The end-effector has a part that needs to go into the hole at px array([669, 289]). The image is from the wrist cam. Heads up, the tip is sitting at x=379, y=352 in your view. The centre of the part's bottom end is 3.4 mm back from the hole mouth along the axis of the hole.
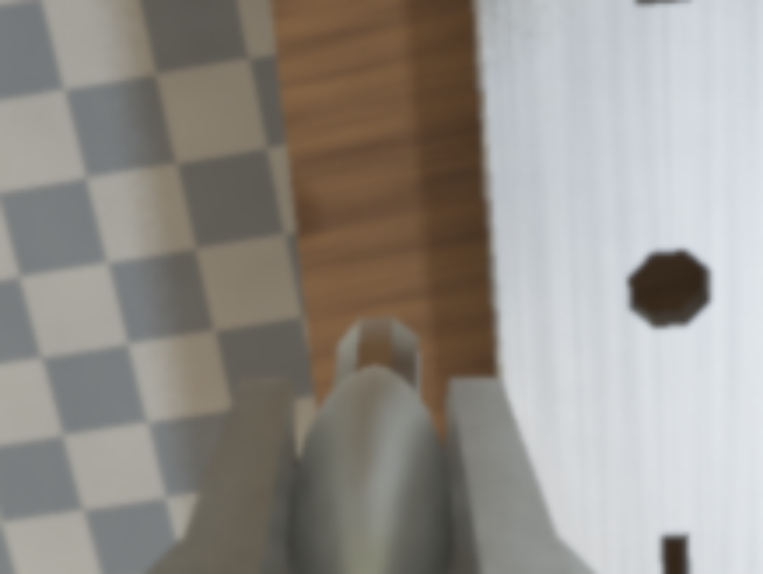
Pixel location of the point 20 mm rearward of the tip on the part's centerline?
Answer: x=373, y=469

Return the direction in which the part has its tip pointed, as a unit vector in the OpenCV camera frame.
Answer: [0.03, -0.36, 0.93]

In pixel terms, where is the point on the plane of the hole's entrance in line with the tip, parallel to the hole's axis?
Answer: x=379, y=335

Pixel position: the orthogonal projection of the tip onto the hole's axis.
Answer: x=676, y=305

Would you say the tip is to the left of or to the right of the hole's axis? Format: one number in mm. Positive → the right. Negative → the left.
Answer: -23.2

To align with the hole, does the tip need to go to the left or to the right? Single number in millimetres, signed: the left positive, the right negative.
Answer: -23.2

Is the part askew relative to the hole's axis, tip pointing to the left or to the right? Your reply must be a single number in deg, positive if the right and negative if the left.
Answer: 1

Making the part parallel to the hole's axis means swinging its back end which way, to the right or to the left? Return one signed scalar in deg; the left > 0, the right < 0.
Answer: -1

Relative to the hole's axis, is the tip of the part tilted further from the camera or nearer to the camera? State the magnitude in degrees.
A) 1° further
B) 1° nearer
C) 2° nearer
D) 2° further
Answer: D

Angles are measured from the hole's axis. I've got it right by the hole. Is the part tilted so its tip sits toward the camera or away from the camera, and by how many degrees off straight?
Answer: Tip away from the camera, 2°
